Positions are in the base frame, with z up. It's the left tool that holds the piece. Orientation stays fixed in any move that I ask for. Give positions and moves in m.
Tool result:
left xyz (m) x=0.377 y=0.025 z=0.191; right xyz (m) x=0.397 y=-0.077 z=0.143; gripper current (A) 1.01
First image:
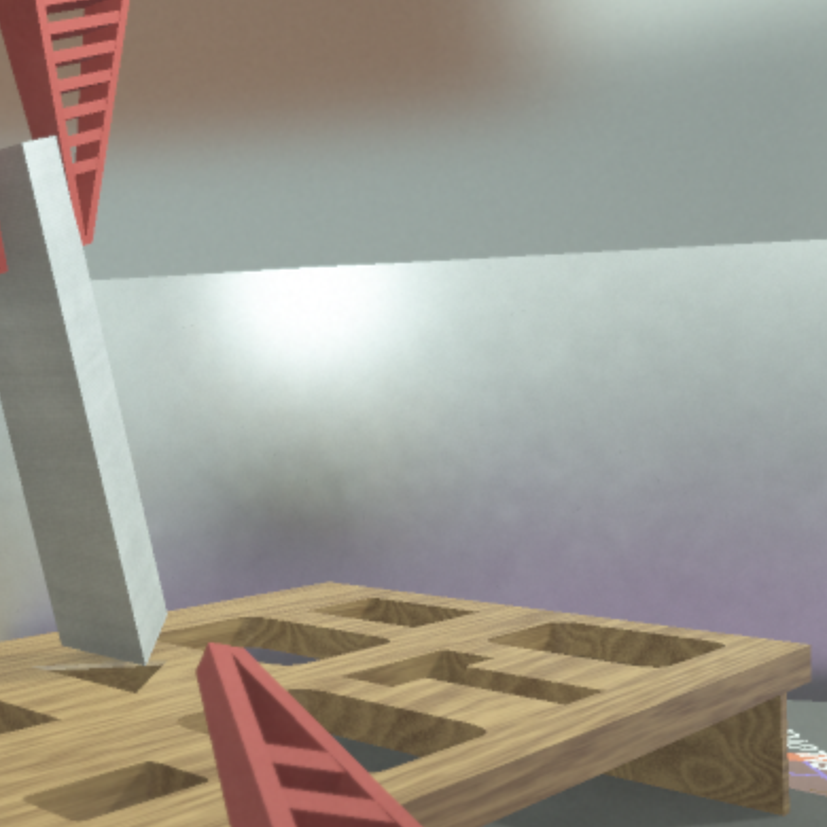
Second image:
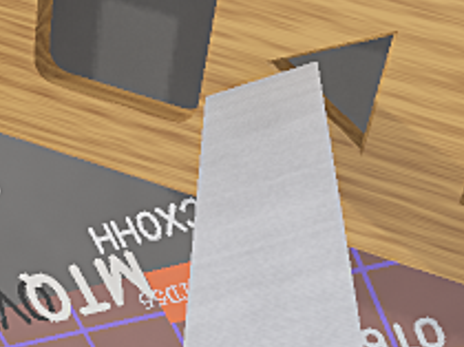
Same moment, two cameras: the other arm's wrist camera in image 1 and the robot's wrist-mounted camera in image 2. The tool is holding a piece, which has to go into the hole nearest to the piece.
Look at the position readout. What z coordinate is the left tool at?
0.191 m
